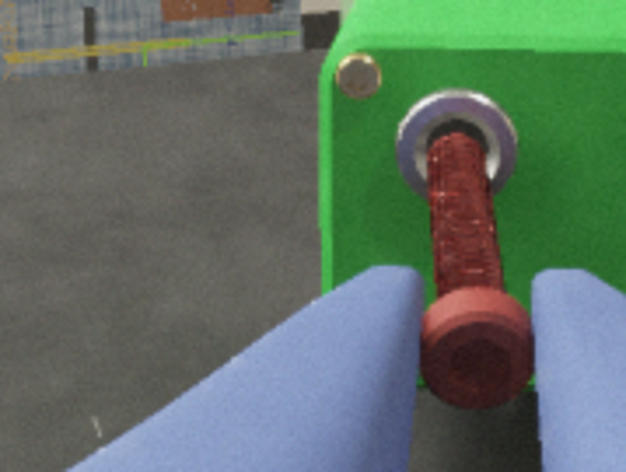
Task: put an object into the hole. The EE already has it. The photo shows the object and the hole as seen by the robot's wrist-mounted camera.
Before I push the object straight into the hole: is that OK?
No. Tilt the object's tail end 5 degrees left and 11 degrees closer to the camera, pivoting on its leading end. Then guide it straight in.
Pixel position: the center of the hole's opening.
(457, 152)
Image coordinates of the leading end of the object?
(456, 160)
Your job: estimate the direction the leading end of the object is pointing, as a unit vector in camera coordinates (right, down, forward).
[-0.10, -0.45, 0.89]
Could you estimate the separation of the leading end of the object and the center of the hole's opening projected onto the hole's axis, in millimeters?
4
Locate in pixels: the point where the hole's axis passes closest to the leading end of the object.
(456, 160)
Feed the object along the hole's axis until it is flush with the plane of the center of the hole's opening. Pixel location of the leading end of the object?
(456, 153)
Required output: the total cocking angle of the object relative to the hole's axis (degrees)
12
